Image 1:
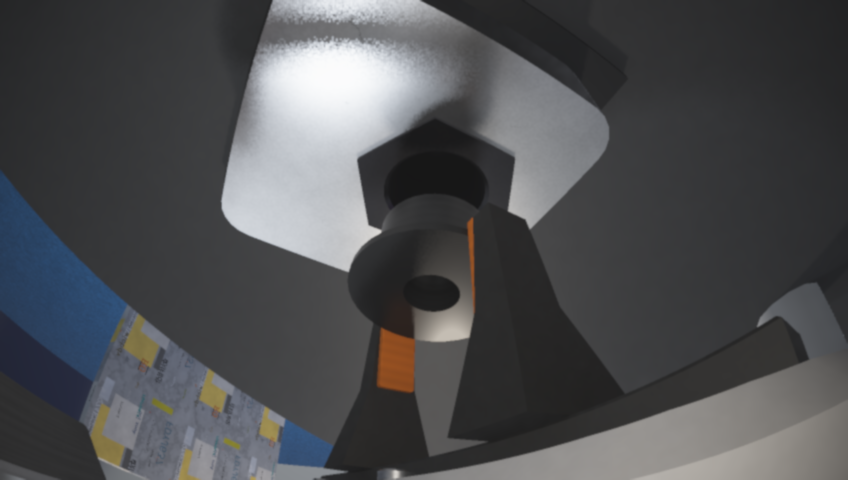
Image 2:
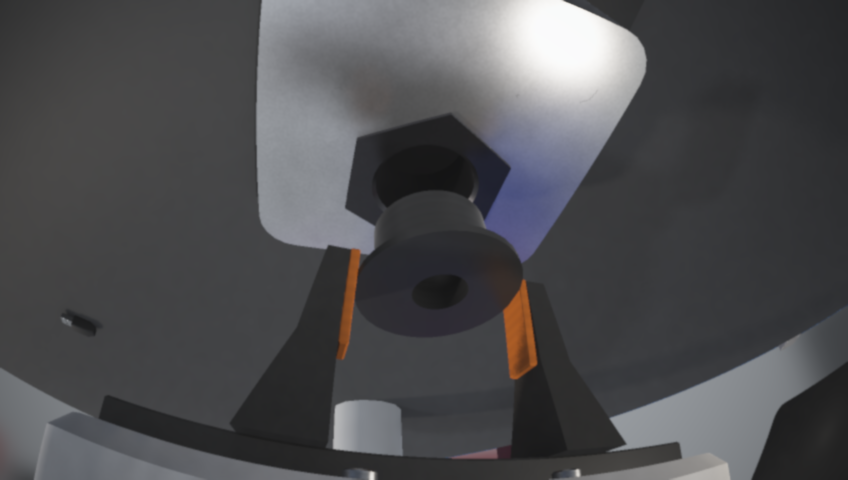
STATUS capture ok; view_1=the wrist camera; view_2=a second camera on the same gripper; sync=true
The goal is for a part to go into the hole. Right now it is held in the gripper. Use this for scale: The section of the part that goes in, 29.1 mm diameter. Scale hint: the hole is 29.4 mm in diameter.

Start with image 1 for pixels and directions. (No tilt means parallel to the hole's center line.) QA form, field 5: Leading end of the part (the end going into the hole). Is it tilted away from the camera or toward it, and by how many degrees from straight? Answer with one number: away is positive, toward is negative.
4°
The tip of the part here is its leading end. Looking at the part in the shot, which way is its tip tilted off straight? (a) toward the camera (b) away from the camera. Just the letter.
b
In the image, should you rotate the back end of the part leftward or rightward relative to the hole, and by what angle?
Rightward, 2°
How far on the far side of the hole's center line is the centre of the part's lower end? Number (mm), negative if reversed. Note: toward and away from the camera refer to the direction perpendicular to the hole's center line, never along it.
0
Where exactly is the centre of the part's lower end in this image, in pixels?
(435, 238)
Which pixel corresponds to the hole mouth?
(436, 194)
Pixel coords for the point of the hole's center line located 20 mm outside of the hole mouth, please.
(435, 243)
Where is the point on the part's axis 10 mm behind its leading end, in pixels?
(433, 265)
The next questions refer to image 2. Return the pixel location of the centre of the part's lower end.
(429, 234)
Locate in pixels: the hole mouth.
(425, 188)
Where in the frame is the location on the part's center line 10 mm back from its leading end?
(434, 262)
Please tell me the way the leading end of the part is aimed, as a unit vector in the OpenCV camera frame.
[-0.12, -0.70, 0.70]
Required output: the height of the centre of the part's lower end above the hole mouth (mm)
18 mm
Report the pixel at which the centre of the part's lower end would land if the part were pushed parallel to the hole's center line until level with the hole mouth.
(425, 188)
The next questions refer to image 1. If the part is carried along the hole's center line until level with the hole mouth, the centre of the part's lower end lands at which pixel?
(436, 194)
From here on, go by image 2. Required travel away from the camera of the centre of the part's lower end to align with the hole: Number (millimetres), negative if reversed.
0
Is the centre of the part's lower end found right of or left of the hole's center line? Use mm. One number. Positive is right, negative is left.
0
